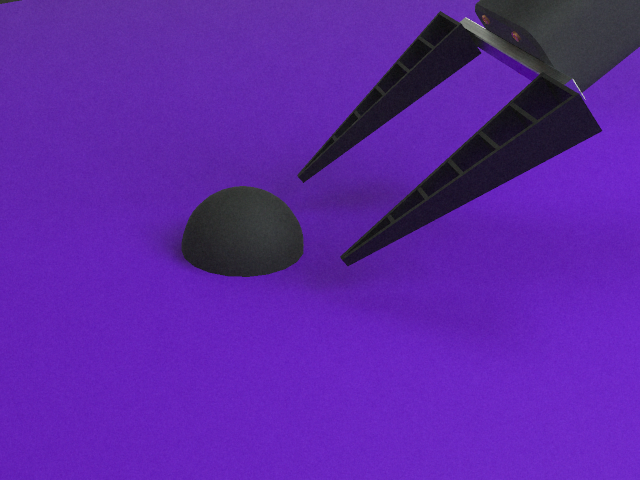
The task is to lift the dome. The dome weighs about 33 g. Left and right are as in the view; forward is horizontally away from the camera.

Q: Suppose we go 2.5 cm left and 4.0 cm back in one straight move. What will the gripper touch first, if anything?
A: The dome
